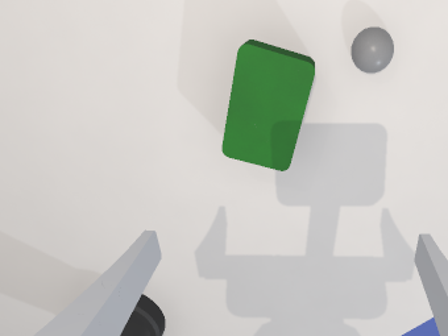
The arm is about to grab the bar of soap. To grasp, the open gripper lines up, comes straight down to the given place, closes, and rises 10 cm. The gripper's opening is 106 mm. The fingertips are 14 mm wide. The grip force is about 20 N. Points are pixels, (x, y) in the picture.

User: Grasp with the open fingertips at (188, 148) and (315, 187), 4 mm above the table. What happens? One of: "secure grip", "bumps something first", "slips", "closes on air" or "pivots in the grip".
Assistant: closes on air
